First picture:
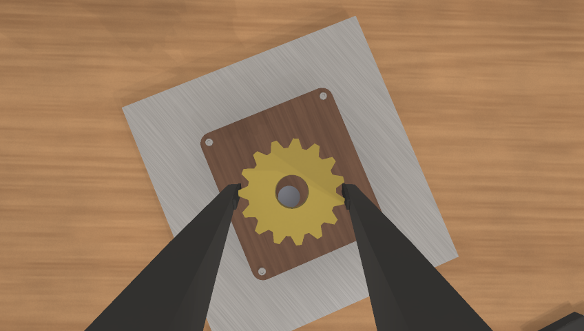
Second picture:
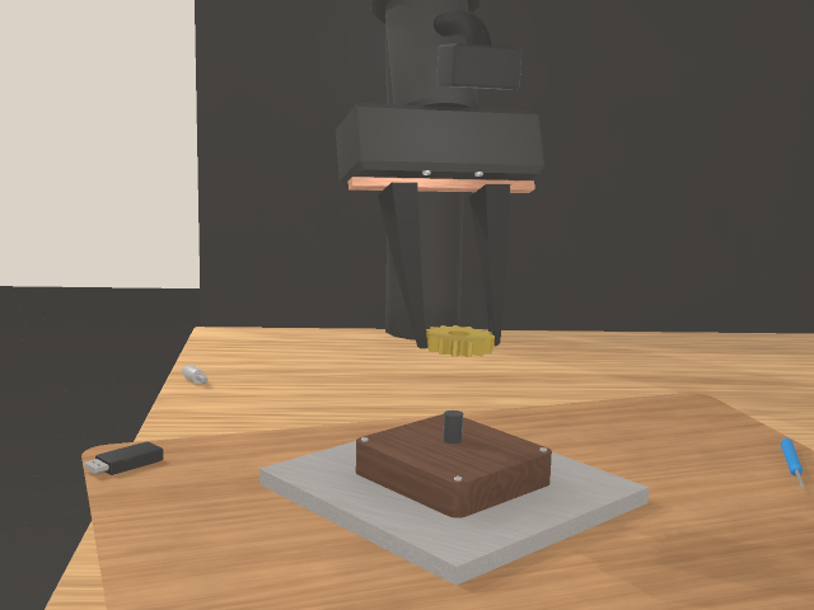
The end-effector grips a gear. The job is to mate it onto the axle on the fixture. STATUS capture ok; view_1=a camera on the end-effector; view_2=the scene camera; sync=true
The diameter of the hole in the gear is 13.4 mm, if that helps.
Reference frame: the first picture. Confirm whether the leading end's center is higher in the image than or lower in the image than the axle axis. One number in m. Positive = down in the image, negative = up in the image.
-0.0036
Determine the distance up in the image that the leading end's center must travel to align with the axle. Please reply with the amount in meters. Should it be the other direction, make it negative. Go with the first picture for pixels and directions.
-0.0036
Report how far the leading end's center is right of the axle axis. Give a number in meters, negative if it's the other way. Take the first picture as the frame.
0.0000
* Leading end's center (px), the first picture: (291, 191)
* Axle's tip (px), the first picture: (289, 196)
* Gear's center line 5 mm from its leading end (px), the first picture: (291, 191)
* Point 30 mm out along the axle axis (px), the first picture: (290, 198)
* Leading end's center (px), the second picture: (458, 348)
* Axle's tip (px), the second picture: (453, 413)
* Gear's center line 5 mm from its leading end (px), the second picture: (458, 340)
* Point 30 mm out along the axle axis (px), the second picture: (455, 365)
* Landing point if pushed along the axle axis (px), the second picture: (455, 415)
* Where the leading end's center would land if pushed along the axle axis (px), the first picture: (289, 190)
